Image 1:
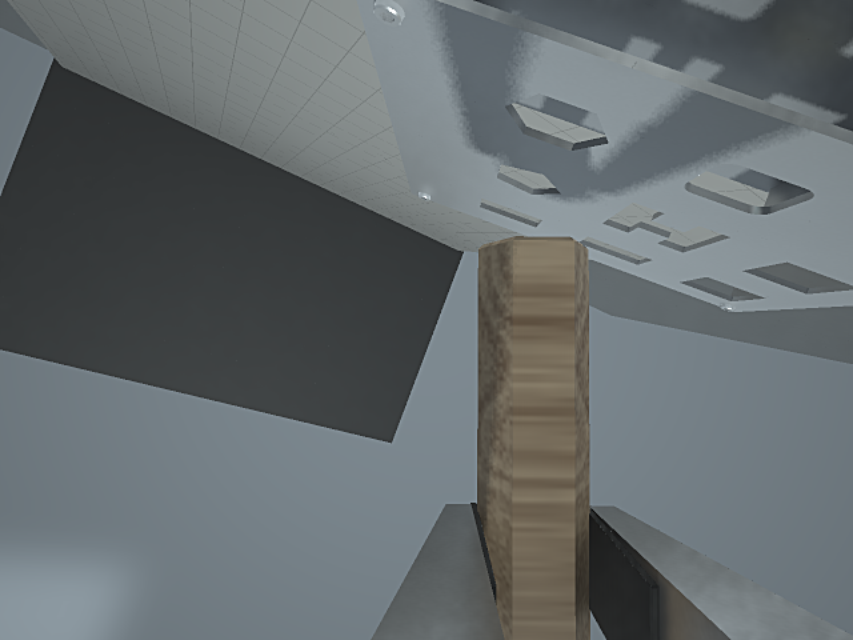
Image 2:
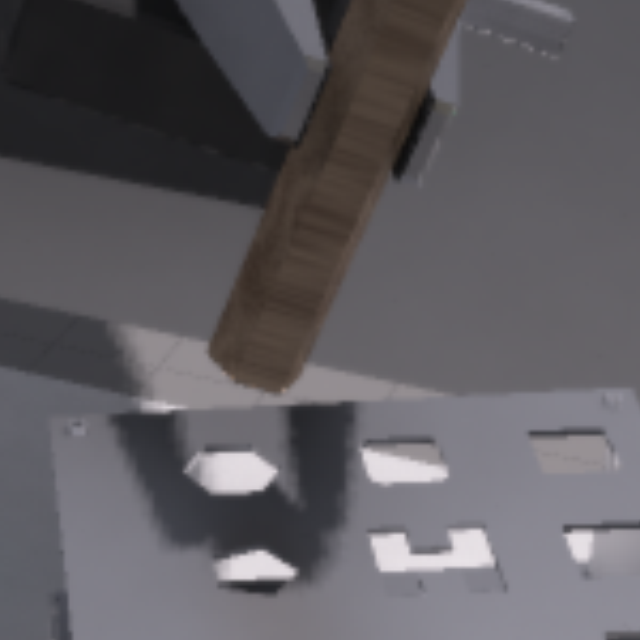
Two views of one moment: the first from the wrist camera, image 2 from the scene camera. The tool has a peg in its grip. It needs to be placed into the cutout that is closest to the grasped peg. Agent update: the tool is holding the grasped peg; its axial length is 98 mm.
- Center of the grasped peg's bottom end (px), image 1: (533, 244)
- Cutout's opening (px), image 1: (556, 124)
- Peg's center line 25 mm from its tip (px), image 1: (533, 388)
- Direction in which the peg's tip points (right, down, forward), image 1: [0.01, -1.00, 0.04]
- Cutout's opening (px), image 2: (232, 468)
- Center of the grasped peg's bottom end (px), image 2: (251, 369)
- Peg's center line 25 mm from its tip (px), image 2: (299, 256)
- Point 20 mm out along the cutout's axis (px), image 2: (233, 380)
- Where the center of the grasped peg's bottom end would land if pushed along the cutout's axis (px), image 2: (249, 464)
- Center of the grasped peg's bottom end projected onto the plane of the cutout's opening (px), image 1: (576, 129)
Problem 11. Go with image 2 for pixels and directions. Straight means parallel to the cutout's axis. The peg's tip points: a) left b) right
a
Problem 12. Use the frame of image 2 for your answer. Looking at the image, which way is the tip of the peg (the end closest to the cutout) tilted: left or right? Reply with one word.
left
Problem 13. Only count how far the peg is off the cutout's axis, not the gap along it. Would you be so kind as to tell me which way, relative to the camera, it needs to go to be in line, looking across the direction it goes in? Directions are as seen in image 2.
Toward the camera
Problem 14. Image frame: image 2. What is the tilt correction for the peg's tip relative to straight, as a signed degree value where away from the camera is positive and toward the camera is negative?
+4°
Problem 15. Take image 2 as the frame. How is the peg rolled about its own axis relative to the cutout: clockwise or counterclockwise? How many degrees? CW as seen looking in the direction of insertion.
1 deg clockwise
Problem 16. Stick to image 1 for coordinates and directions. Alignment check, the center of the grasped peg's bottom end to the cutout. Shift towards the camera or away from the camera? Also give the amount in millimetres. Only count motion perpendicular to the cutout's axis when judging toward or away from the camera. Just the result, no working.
0.8 mm away
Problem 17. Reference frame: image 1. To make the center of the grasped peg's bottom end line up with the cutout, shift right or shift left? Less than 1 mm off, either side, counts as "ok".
Left
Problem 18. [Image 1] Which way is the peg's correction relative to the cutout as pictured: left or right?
Left
